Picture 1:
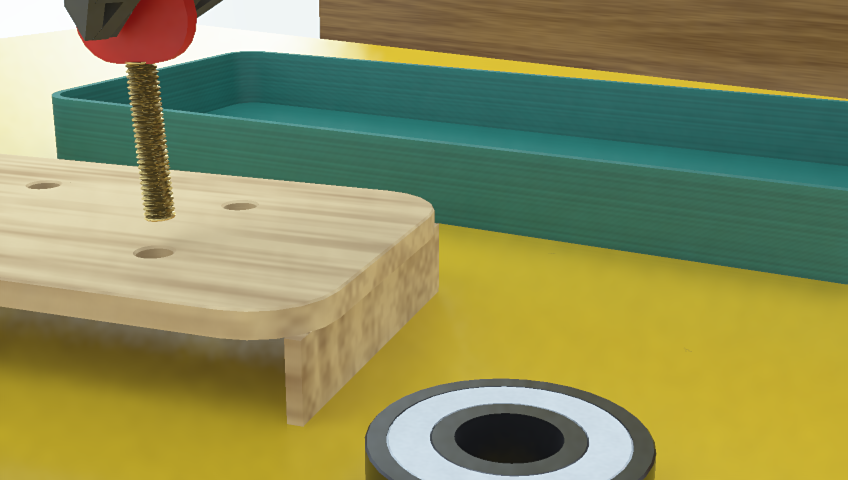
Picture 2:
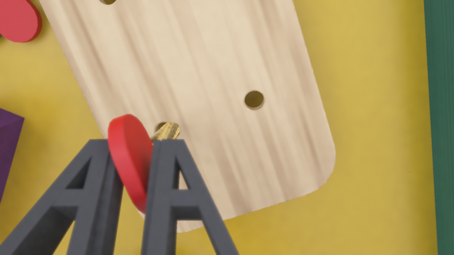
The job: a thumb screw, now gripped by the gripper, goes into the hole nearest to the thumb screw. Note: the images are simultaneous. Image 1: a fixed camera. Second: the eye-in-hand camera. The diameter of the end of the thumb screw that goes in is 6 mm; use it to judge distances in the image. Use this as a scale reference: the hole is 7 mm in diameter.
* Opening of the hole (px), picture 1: (154, 251)
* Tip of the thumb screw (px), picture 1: (160, 217)
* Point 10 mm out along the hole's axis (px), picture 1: (151, 200)
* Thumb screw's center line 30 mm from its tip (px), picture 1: (140, 59)
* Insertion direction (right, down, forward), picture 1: [0.00, 0.95, 0.30]
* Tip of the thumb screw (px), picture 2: (171, 129)
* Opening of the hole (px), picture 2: (164, 132)
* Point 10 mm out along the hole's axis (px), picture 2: (158, 140)
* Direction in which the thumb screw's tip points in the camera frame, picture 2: [0.05, -0.21, 0.98]
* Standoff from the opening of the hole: 5 mm
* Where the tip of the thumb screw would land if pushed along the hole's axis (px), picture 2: (174, 125)
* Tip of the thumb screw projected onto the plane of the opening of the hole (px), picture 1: (162, 244)

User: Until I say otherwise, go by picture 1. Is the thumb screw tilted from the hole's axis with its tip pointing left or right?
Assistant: Right

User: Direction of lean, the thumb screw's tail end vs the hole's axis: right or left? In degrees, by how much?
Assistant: Left, 3 degrees

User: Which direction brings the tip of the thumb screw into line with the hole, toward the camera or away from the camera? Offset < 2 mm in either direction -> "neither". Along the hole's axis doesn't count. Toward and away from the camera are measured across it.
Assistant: Toward

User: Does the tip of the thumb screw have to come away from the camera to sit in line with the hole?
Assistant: No

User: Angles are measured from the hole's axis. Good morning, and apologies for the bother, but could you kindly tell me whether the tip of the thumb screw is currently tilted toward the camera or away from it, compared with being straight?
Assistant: Toward

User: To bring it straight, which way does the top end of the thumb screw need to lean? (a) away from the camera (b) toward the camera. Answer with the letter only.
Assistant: b

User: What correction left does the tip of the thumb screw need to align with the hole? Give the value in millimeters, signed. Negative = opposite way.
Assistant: 1

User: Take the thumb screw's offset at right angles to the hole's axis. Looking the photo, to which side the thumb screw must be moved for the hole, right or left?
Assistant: Left

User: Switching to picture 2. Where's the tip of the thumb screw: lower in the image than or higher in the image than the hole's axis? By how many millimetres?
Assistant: Higher, 2 mm

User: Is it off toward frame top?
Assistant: Yes

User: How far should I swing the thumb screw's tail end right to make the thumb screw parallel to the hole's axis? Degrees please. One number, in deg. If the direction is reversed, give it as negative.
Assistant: 1

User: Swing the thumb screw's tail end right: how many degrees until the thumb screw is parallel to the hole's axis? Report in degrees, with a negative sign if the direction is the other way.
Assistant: 1
